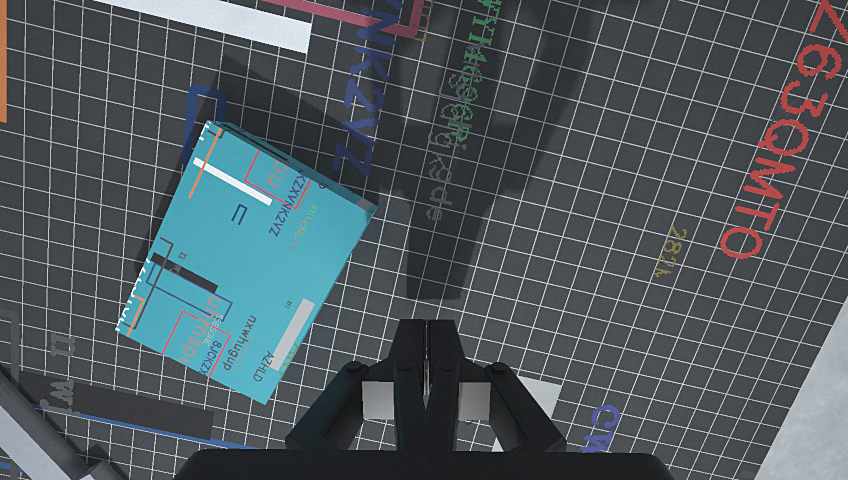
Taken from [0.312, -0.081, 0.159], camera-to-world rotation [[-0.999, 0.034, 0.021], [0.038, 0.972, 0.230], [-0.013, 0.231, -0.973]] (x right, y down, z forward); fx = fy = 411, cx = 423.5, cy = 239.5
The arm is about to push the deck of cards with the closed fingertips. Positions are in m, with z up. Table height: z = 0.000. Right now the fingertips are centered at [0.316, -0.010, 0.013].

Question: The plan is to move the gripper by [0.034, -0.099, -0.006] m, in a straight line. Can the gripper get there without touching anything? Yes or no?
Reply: No
